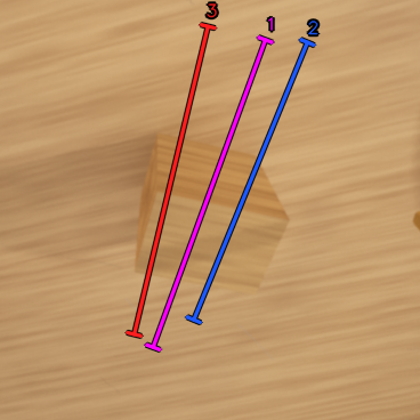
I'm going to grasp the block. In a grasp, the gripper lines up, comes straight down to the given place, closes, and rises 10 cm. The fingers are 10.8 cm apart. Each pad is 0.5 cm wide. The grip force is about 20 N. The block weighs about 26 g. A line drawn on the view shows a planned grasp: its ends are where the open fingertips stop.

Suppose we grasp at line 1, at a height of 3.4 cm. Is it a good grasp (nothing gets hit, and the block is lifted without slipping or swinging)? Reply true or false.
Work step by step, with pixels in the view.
Open fingertips: (153, 347) and (265, 39)
Way in: clear.
The fingers overlap it by 0.8 cm from their tips.
Width at the pads: 2.6 cm
Once gripped, the pads press on it head-on.
Weight: about 26 g
Center of mass: (202, 206), 0.3 cm horizontally from the middle of where it's gripped
The pads can hold that.
Answer: true
